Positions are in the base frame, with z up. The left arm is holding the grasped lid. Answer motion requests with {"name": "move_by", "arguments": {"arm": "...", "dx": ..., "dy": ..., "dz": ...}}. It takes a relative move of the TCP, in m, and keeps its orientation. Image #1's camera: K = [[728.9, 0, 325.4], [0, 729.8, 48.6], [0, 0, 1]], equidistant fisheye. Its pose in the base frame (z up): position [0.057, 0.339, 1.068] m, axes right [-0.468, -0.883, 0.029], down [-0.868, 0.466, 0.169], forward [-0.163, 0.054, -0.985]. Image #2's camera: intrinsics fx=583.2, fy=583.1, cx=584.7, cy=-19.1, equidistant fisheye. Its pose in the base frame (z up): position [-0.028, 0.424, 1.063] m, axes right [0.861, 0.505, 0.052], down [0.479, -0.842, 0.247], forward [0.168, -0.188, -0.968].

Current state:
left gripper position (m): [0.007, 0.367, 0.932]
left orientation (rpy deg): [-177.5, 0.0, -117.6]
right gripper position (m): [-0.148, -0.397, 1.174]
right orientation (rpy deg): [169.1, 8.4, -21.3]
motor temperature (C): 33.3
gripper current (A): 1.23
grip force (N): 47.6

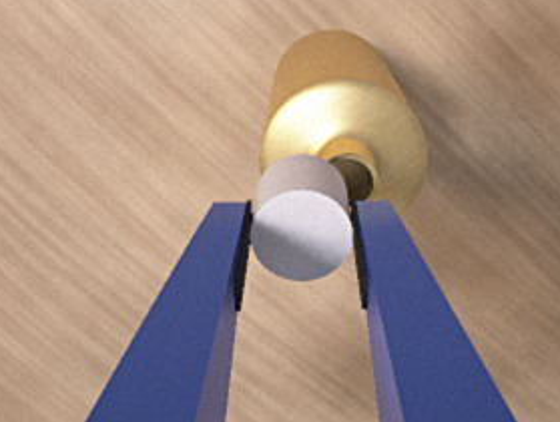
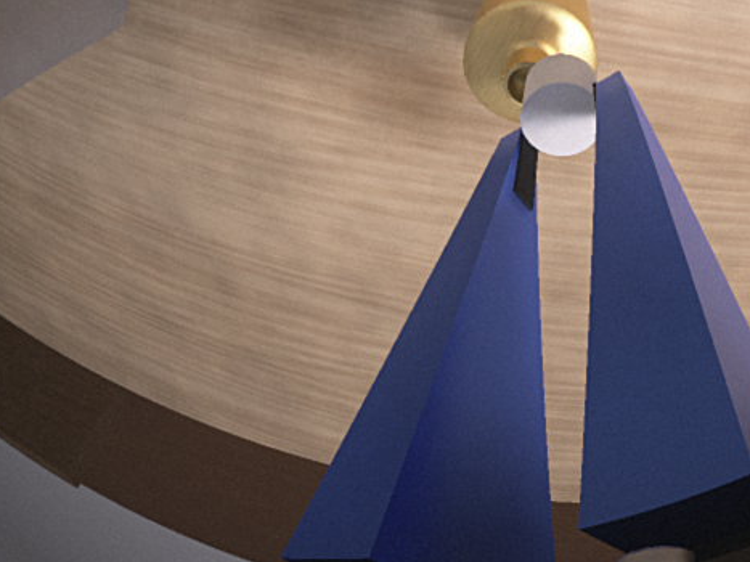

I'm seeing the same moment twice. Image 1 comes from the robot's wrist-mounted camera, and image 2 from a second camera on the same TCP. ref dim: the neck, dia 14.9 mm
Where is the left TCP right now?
[0.007, 0.367, 0.932]
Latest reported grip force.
47.6 N
